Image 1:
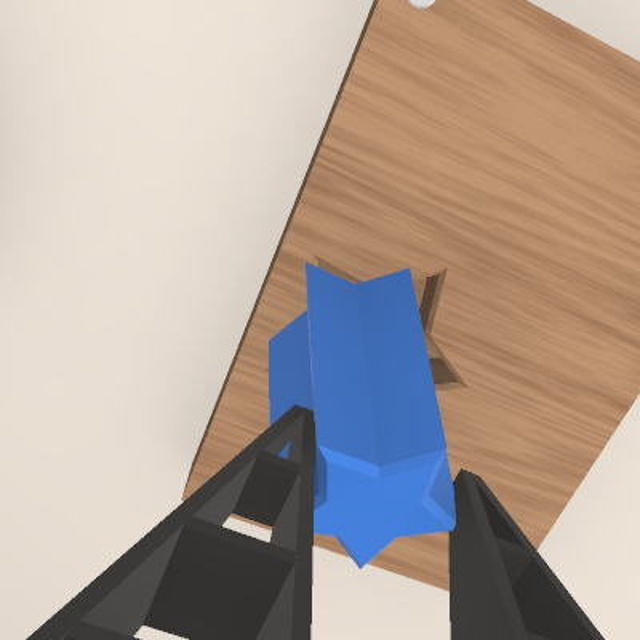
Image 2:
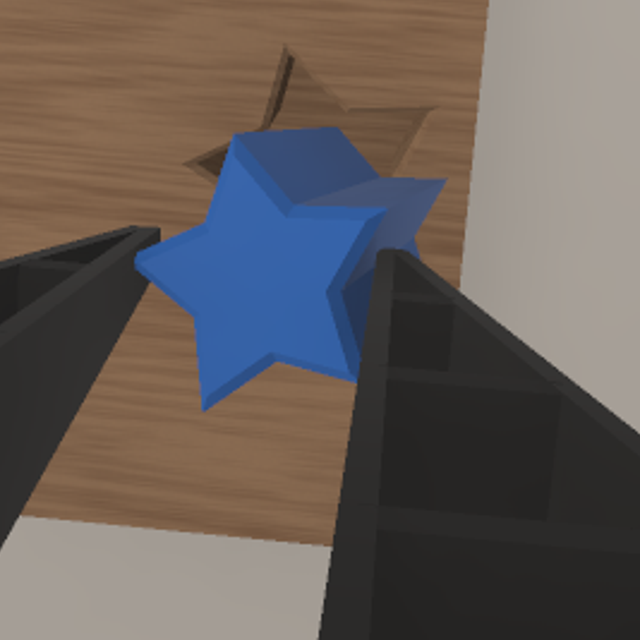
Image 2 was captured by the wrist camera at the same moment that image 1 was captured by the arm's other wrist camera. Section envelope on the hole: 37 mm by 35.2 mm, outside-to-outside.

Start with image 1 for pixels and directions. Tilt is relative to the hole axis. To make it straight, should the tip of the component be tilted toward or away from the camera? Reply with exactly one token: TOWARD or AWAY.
AWAY
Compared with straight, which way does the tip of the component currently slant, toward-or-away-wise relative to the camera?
Toward the camera
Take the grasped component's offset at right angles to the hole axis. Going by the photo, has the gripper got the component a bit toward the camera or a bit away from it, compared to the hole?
A bit toward the camera, 8.2 mm.
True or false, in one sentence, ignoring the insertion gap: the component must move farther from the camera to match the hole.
True, it must move farther from the camera.
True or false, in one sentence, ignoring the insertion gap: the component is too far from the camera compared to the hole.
False, it is not too far from the camera.
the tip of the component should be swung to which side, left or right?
right
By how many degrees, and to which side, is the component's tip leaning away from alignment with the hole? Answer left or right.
3 degrees, left
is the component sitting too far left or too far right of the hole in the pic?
too far left
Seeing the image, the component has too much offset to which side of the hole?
The left
